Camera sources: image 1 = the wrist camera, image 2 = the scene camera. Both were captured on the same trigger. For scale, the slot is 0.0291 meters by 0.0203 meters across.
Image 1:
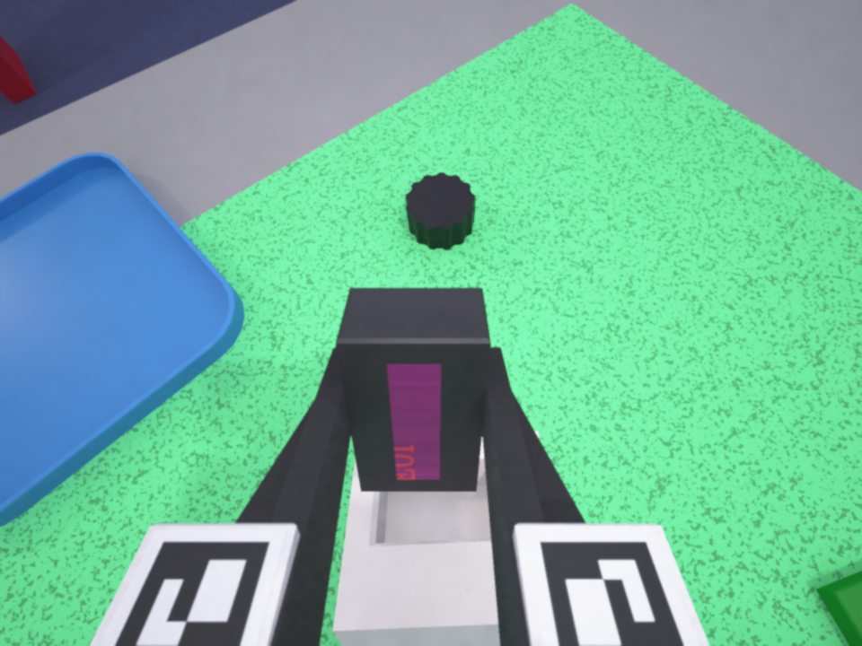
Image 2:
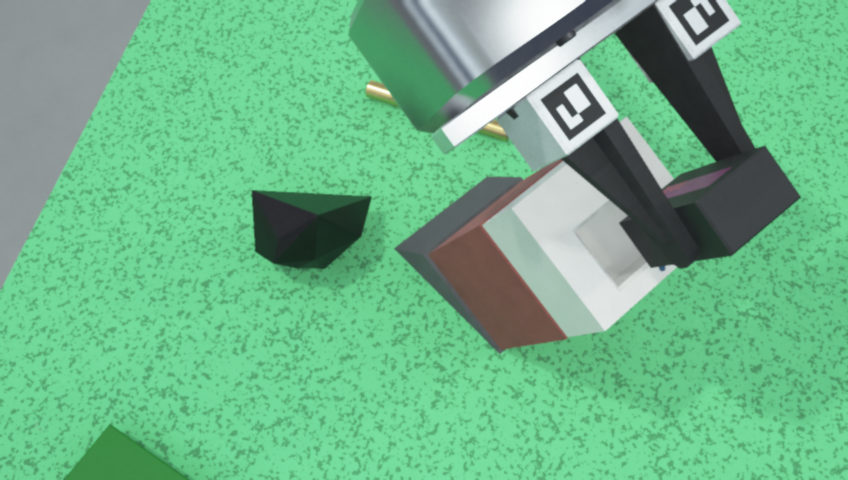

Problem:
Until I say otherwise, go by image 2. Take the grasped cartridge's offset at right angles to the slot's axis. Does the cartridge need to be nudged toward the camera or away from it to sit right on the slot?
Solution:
Toward it

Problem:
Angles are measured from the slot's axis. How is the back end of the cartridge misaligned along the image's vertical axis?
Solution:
Tilted down

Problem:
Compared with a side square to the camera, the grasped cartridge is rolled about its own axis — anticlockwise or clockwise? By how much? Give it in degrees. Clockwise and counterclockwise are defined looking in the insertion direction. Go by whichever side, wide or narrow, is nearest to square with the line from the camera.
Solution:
23° anticlockwise

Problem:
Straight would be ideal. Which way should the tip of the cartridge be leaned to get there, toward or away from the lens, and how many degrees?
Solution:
Toward the lens, 3°
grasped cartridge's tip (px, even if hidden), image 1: (419, 461)
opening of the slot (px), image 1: (438, 495)
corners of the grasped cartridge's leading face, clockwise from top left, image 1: (371, 435), (469, 435), (473, 490), (364, 490)
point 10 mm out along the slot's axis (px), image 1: (436, 471)
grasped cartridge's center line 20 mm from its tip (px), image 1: (417, 401)
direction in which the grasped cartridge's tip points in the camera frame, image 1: [0.00, 0.79, 0.61]
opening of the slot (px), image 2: (633, 229)
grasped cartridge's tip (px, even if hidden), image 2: (664, 220)
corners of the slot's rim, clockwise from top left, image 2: (577, 231), (645, 174), (686, 228), (619, 286)
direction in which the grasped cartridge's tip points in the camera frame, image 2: [-0.23, 0.10, 0.97]
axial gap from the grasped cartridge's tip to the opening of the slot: 11.4 mm
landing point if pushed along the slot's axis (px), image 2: (645, 227)
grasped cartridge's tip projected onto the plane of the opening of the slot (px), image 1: (423, 488)

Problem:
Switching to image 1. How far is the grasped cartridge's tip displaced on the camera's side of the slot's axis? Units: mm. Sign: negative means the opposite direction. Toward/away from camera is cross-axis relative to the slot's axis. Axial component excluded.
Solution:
-2.3

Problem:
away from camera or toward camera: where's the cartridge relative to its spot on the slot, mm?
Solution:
away from camera, 2.3 mm
